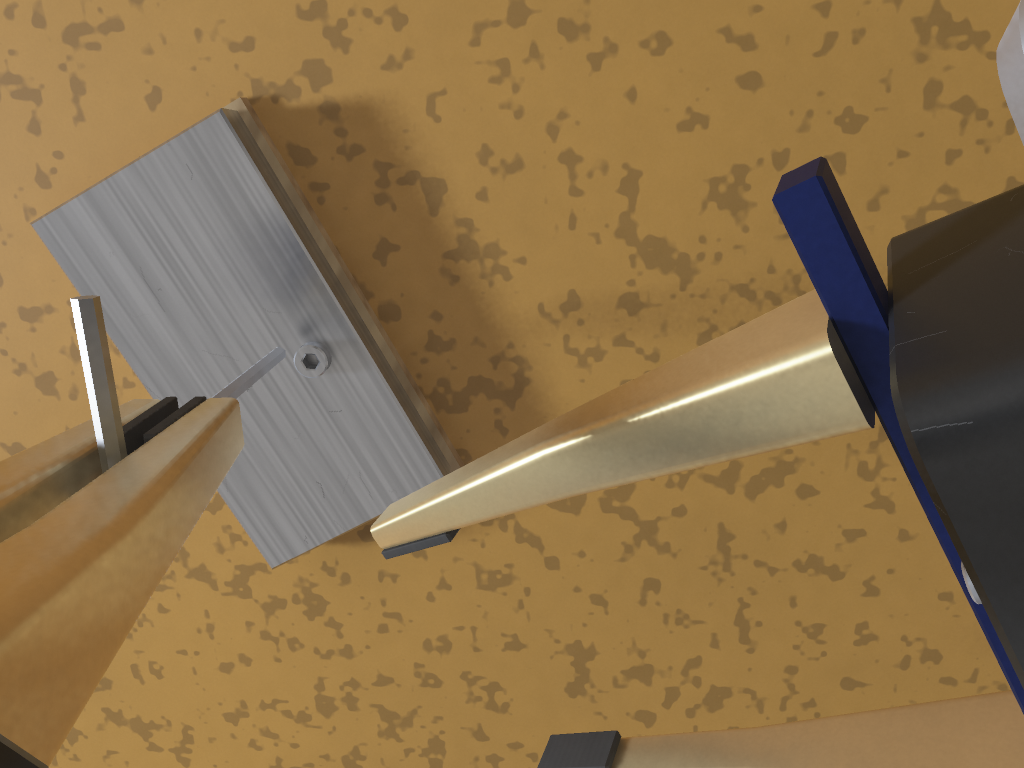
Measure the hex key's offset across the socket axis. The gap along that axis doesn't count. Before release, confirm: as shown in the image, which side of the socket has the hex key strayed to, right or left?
Left
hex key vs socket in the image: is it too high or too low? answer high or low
high
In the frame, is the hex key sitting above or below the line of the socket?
Above
